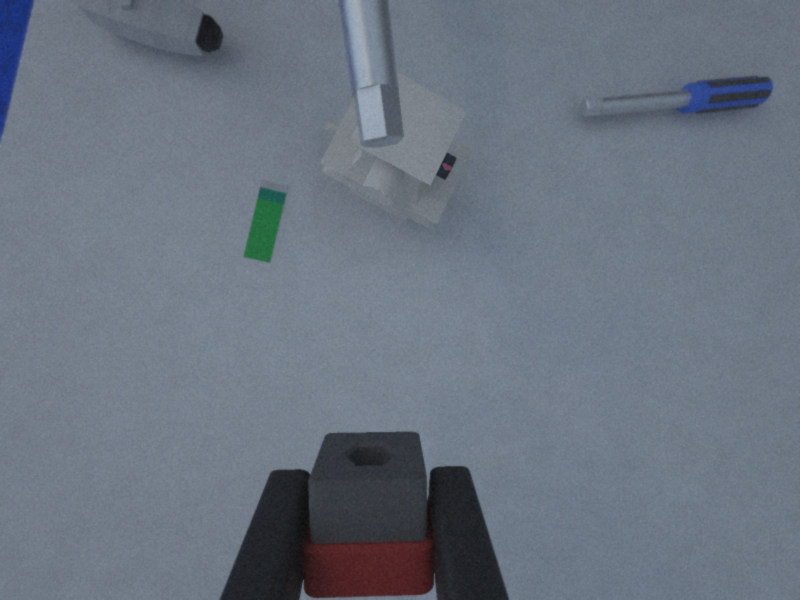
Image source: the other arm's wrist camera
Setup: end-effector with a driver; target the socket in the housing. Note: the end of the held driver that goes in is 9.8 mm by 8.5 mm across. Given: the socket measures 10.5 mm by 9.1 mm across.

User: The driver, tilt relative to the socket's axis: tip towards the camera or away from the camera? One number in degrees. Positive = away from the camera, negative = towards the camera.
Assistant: 8
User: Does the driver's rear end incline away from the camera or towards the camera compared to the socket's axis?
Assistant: towards
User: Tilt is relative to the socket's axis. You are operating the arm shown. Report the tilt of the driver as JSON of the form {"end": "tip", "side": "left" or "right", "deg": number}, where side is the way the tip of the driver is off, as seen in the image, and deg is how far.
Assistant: {"end": "tip", "side": "right", "deg": 8}
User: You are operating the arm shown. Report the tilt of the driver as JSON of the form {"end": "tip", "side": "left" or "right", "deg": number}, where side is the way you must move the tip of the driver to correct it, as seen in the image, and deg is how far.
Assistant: {"end": "tip", "side": "left", "deg": 8}
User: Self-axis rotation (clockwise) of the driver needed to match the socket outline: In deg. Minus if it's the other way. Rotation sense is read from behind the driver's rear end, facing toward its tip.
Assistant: -19
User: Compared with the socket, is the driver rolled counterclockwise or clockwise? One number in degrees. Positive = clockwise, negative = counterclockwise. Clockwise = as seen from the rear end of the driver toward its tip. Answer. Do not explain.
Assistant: 19
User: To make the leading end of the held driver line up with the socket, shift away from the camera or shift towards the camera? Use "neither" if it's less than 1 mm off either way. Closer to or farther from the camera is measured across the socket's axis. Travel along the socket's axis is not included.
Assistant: towards
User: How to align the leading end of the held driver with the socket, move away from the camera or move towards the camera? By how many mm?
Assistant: towards, 1.8 mm
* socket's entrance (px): (370, 453)
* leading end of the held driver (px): (382, 143)
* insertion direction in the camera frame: [0.00, 1.00, 0.09]
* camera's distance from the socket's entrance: 9.1 cm
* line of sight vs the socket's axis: 63 deg
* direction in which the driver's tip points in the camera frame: [0.13, 0.96, 0.23]
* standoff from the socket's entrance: 67.5 mm
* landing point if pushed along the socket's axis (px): (384, 448)
